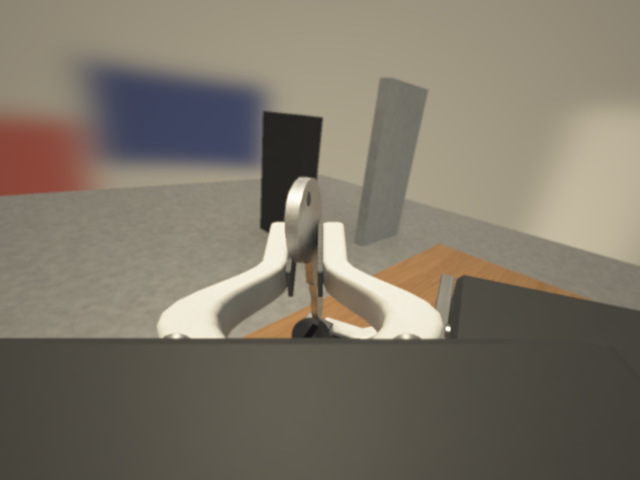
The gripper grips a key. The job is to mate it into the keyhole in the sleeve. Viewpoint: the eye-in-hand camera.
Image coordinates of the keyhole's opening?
(310, 333)
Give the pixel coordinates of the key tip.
(318, 316)
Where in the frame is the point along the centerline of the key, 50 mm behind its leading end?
(302, 197)
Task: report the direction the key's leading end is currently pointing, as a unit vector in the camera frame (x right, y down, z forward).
[0.08, 0.80, 0.59]
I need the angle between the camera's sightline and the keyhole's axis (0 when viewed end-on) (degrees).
33°
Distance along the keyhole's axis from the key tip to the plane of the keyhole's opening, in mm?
5.8 mm
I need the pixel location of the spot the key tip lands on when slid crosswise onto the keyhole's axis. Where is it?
(309, 324)
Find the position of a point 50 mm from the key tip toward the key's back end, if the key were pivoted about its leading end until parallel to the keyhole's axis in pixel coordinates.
(316, 200)
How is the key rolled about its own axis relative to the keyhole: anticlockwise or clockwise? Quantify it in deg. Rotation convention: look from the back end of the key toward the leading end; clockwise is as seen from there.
anticlockwise, 16°
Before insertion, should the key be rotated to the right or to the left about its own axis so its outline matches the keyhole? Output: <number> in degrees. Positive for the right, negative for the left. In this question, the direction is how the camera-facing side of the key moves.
-16
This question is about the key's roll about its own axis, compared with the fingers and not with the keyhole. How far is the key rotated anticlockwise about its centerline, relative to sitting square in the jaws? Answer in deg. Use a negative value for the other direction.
-13
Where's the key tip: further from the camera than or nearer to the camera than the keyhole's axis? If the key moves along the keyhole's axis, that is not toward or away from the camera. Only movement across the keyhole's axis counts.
further
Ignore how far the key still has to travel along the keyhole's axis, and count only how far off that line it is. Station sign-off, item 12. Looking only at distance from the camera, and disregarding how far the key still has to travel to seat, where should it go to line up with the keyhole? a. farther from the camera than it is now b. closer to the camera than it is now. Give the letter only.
b
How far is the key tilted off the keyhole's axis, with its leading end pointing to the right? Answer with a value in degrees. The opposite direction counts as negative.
4
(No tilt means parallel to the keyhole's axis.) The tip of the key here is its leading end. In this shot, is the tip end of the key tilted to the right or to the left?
It's tilted to the right.
